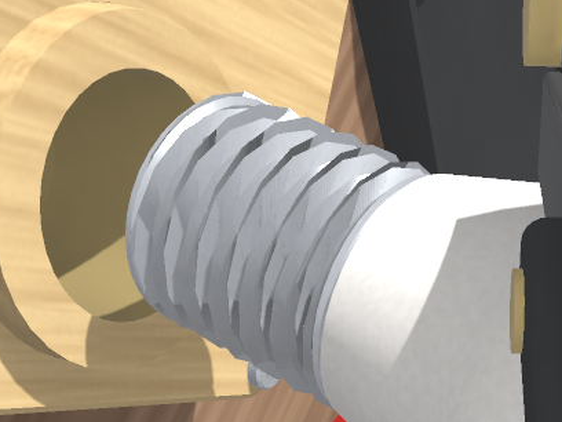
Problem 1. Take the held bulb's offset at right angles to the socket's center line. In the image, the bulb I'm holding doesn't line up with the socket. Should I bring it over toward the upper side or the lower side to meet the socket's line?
lower
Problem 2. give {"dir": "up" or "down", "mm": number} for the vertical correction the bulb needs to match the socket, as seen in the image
{"dir": "down", "mm": 1.0}
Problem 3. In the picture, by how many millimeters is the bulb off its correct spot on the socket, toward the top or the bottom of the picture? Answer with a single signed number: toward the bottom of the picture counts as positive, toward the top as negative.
-1.0 mm
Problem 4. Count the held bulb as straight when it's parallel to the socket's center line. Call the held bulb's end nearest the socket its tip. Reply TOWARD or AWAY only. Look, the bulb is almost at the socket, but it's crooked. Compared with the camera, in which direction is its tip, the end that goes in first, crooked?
AWAY
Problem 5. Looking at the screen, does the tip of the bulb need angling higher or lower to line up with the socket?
Lower
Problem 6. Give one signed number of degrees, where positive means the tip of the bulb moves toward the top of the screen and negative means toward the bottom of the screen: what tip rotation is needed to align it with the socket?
-9
